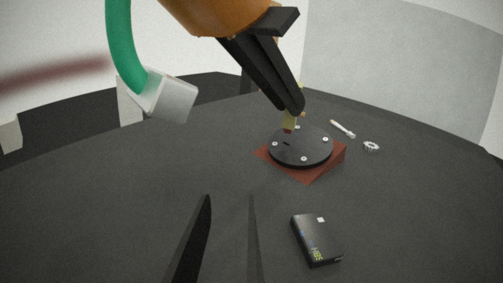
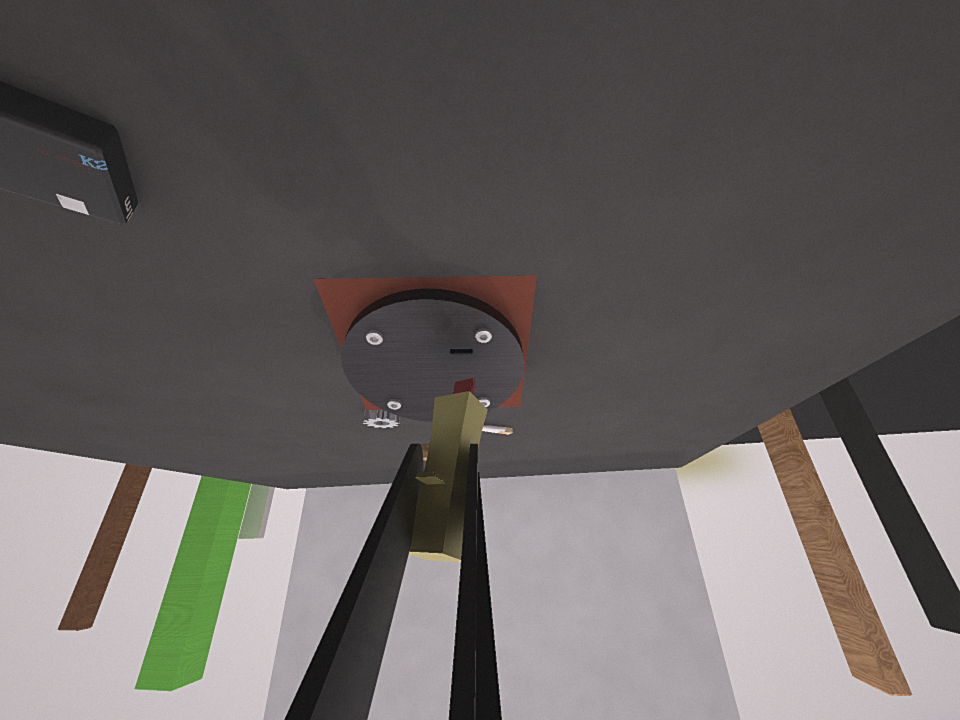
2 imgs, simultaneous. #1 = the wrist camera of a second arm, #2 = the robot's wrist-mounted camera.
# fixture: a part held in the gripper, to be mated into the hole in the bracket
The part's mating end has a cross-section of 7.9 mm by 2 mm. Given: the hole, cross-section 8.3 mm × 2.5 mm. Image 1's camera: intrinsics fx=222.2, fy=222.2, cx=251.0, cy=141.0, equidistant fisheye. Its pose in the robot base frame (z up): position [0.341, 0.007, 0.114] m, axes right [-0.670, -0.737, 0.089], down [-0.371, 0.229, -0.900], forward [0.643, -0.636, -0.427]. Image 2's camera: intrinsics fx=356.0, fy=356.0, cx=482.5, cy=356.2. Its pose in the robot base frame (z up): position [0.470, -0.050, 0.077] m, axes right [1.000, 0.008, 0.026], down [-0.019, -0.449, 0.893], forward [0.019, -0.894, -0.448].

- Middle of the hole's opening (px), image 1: (286, 143)
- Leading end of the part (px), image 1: (287, 133)
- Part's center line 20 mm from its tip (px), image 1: (290, 116)
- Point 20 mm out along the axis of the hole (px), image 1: (285, 127)
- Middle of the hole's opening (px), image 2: (461, 352)
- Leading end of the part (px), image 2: (465, 381)
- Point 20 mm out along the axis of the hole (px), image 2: (460, 395)
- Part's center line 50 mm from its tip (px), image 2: (438, 534)
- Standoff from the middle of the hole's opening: 10.6 mm
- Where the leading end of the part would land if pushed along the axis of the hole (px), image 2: (465, 359)
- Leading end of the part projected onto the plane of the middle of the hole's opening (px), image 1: (287, 141)
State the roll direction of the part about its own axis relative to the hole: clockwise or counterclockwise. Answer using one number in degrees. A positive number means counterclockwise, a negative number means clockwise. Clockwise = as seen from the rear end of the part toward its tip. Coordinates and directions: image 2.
28
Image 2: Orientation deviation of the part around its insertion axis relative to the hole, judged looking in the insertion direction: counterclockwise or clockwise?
counterclockwise
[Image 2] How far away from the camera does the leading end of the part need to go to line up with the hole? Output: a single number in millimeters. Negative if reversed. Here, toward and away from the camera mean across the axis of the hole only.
-3.9
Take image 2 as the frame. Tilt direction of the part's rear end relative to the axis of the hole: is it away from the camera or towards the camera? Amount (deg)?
Away, 8 degrees
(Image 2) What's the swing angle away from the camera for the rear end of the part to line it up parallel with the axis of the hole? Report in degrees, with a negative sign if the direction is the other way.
-8
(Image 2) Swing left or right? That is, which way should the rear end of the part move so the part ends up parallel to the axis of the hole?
Right
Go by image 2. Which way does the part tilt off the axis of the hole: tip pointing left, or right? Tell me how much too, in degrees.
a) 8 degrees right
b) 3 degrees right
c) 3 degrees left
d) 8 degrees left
a
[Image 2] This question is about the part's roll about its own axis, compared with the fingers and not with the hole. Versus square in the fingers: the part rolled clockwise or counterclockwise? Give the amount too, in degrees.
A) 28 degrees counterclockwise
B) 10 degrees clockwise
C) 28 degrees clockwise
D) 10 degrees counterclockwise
A
